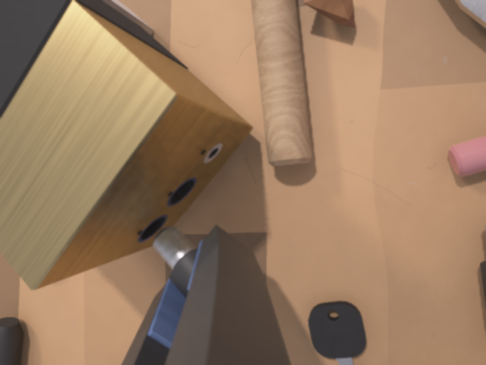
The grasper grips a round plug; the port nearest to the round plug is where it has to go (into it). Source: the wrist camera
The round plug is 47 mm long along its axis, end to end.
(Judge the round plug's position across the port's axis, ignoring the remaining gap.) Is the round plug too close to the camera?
Yes.
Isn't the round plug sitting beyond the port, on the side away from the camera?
No
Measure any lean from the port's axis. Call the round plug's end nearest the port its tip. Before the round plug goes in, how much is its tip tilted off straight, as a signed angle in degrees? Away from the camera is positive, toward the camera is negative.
+8°
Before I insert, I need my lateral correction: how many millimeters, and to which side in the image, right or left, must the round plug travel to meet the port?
1.0 mm, left
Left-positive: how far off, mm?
-1.0 mm
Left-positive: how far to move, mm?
1.0 mm
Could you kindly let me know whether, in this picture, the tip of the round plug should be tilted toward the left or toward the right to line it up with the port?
The tip should be tilted toward the left.
